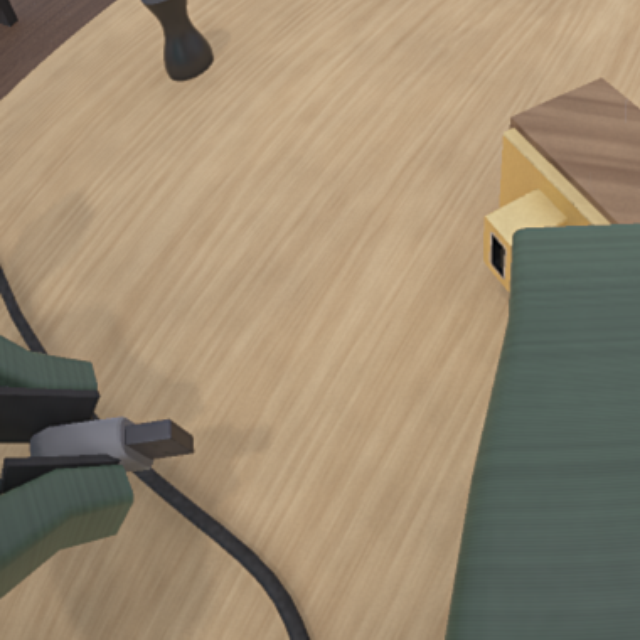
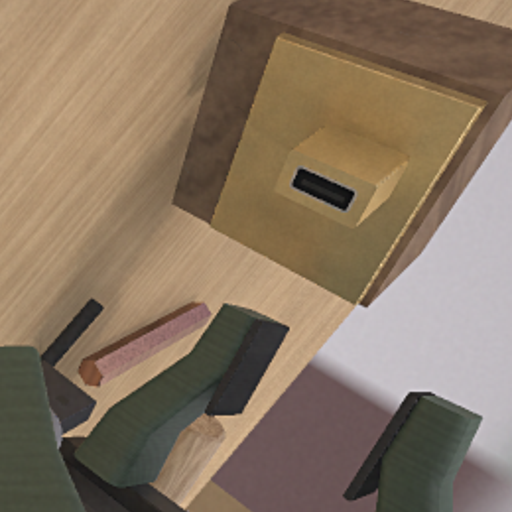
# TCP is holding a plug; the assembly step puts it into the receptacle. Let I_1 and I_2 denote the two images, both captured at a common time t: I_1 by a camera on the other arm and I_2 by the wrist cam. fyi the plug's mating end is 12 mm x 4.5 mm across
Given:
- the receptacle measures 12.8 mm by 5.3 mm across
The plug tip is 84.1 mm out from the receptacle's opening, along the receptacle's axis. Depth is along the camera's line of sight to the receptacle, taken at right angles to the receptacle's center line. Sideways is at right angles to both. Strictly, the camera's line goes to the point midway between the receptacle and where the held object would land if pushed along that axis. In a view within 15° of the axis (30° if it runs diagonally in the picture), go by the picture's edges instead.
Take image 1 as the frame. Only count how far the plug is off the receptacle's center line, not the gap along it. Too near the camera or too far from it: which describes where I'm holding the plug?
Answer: Too far from it.
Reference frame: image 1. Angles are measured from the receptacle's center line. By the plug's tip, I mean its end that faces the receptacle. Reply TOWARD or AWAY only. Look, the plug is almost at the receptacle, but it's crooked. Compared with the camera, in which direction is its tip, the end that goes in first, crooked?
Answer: TOWARD
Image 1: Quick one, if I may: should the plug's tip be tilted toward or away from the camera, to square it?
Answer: Away
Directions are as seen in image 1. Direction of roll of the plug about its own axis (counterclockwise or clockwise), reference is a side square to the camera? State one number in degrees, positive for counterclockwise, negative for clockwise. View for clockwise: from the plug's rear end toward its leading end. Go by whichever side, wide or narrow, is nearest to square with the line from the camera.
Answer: 21
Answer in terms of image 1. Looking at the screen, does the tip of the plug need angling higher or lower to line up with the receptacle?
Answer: Higher
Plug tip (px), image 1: [182, 436]
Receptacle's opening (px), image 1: [497, 256]
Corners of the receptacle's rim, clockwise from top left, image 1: [491, 232], [505, 248], [503, 278], [490, 263]
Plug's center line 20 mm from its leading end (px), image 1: [109, 447]
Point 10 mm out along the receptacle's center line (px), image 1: [462, 276]
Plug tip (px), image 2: [66, 389]
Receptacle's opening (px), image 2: [322, 188]
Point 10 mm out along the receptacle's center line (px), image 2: [298, 208]
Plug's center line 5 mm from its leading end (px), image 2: [48, 398]
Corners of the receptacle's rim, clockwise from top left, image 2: [299, 166], [356, 192], [345, 211], [291, 185]
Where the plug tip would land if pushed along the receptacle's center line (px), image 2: [320, 184]
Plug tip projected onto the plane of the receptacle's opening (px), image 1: [495, 255]
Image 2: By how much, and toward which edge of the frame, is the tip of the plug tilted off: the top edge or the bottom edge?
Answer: 7° toward the bottom edge
